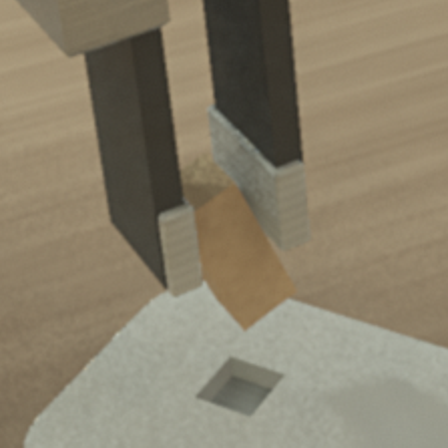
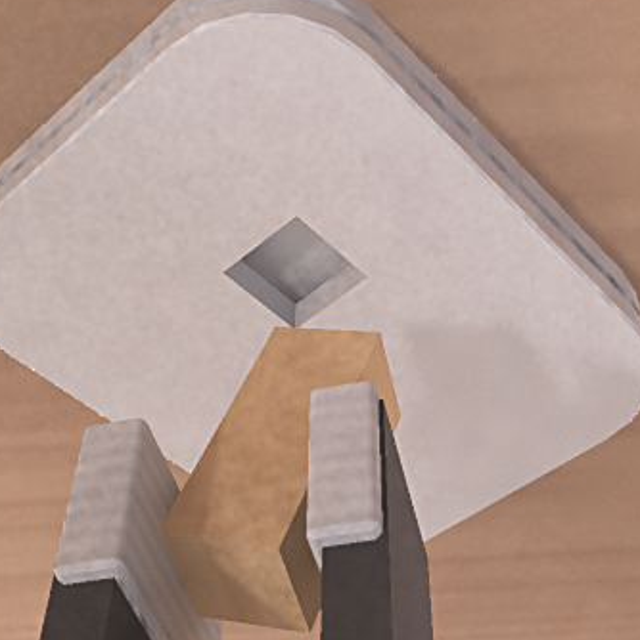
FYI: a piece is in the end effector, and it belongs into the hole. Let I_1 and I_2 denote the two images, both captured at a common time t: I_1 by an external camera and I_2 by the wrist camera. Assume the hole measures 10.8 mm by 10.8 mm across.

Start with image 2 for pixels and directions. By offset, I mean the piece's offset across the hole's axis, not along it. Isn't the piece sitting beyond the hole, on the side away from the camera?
No
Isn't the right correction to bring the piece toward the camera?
No
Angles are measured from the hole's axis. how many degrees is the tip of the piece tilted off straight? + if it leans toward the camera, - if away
+1.9°
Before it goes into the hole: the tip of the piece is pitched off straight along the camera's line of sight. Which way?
Toward the lens
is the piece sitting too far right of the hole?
yes
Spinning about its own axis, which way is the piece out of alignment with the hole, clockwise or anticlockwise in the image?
It's out clockwise.
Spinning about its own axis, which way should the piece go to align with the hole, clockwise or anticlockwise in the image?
It should go anticlockwise.
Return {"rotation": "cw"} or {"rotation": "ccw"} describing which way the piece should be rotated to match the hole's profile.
{"rotation": "ccw"}
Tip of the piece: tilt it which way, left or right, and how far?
18.8° to the left
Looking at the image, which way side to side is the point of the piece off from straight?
Right
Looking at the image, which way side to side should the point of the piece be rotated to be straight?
Left
